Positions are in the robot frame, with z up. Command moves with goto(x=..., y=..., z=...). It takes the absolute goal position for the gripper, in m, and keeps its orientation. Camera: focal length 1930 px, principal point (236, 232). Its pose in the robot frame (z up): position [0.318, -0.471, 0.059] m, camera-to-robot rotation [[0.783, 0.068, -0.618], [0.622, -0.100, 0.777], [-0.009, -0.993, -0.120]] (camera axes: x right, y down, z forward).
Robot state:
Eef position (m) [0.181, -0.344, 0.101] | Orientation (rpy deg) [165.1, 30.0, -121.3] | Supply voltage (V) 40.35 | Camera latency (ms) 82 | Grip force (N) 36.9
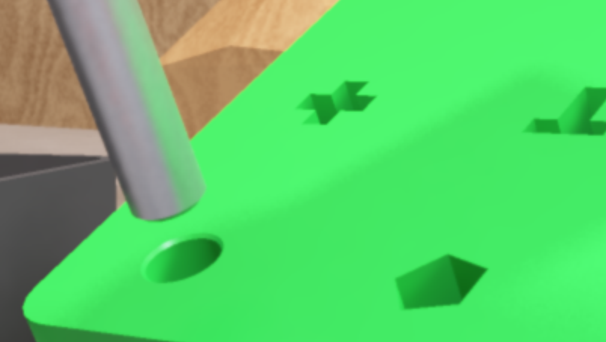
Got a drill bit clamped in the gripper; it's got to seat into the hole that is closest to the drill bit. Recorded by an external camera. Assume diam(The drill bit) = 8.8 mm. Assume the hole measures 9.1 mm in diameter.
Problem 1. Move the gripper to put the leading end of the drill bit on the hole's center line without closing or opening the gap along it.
goto(x=0.177, y=-0.341, z=0.102)

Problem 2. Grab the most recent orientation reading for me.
[165.1, 30.0, -121.3]
